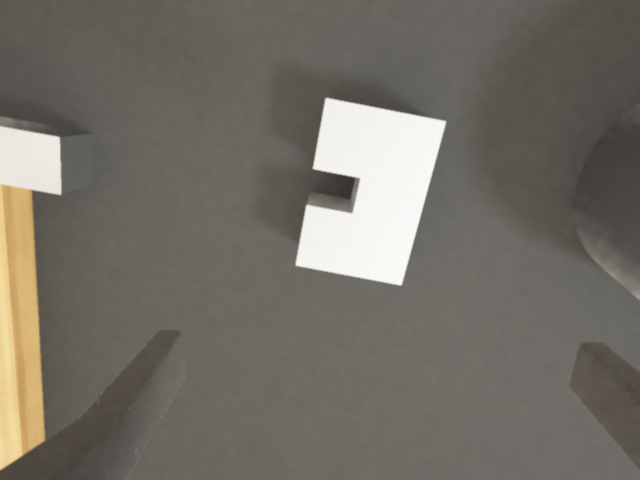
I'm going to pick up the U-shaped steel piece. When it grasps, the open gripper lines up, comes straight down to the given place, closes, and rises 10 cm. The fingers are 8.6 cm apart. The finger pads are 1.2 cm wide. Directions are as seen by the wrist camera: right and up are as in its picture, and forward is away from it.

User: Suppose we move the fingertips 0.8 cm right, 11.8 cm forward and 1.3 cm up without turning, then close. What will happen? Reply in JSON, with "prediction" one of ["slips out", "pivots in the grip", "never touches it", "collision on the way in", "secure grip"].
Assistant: {"prediction": "slips out"}
